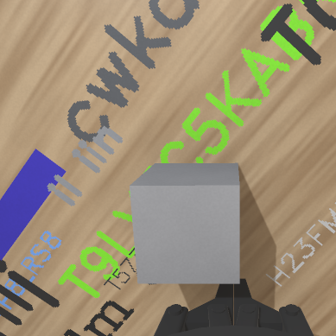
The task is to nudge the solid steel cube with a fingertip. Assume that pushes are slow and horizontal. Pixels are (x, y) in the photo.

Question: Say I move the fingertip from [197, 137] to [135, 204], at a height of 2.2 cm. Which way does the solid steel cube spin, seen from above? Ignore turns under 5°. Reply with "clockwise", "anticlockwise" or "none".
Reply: anticlockwise
